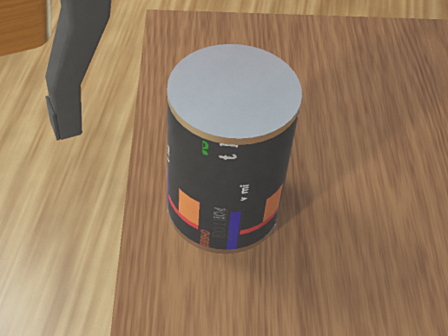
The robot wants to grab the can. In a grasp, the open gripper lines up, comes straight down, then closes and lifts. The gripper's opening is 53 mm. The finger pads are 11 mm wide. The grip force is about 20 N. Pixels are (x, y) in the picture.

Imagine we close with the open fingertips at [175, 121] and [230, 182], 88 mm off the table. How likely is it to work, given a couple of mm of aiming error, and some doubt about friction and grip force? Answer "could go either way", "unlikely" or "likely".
unlikely
